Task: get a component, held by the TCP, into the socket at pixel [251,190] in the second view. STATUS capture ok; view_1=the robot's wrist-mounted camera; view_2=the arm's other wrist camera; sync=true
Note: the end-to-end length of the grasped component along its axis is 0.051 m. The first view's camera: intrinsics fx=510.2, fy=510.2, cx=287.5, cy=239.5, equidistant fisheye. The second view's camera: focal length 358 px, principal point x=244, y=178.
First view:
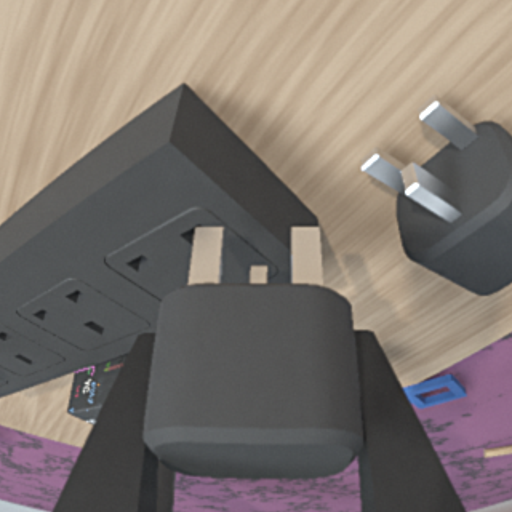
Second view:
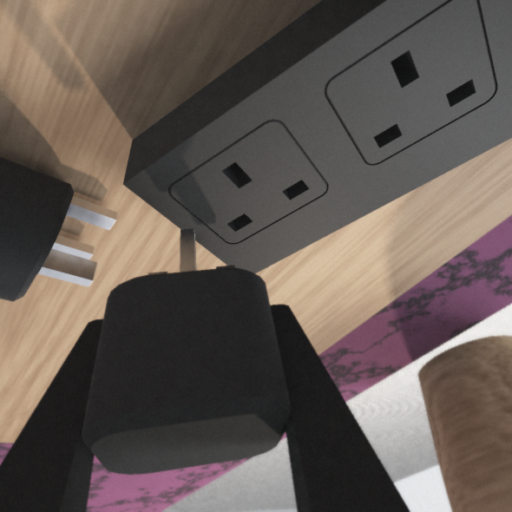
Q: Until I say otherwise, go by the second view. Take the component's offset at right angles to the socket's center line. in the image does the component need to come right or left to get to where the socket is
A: right
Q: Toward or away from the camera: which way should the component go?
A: Toward the camera
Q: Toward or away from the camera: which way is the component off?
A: Away from the camera
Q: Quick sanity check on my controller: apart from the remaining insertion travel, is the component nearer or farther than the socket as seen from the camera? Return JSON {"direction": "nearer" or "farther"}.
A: {"direction": "farther"}
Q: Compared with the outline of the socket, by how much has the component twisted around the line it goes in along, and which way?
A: Clockwise, 36°.
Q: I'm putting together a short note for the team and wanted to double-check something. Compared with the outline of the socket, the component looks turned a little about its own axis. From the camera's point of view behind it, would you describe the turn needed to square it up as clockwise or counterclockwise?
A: Counterclockwise
